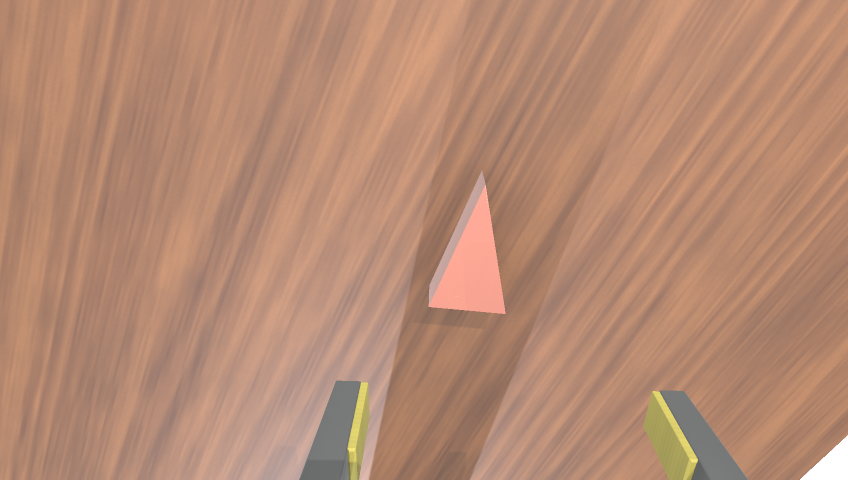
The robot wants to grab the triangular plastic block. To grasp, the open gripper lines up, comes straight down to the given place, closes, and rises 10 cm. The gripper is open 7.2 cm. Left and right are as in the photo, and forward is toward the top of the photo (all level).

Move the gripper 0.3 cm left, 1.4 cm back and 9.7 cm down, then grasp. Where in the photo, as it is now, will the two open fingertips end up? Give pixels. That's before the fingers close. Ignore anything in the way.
[391, 271] and [554, 275]

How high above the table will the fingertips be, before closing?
2.5 cm

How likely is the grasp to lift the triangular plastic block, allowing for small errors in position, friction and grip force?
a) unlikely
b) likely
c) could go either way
a
